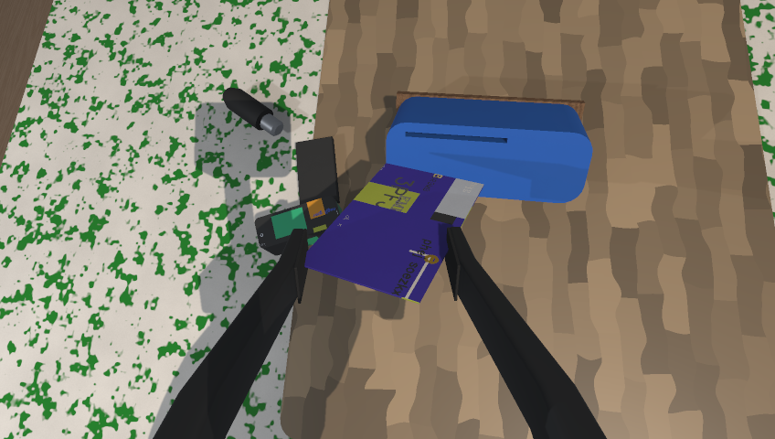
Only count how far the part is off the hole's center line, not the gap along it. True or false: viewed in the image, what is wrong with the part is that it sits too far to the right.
False
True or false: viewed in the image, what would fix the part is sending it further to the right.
True
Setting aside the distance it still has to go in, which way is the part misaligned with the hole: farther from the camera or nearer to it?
Farther
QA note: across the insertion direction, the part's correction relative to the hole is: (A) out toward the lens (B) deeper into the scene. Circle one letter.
A
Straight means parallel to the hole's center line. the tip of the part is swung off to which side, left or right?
right
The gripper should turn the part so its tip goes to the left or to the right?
So the tip goes to the left.
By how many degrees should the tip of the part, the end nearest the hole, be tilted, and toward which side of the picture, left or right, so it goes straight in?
14.8° to the left
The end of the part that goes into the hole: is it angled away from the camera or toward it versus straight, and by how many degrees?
Toward the camera, 6.4°
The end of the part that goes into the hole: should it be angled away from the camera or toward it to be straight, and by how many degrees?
Away from the camera, 6.4°
